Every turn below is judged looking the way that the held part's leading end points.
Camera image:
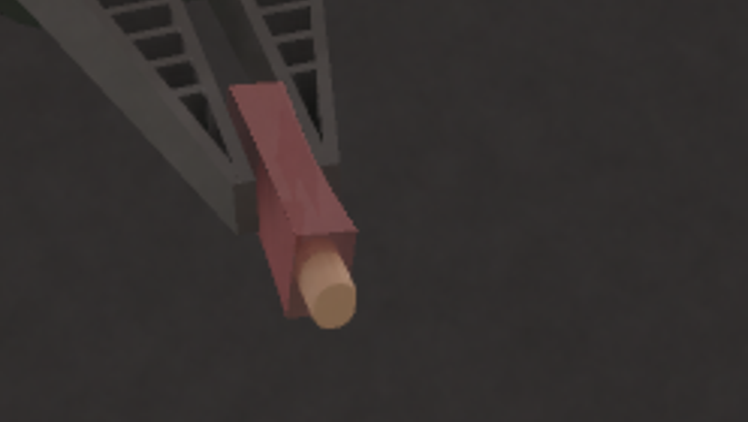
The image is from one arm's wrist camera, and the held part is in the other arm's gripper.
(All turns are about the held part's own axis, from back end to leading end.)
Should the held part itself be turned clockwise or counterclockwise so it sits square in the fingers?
clockwise
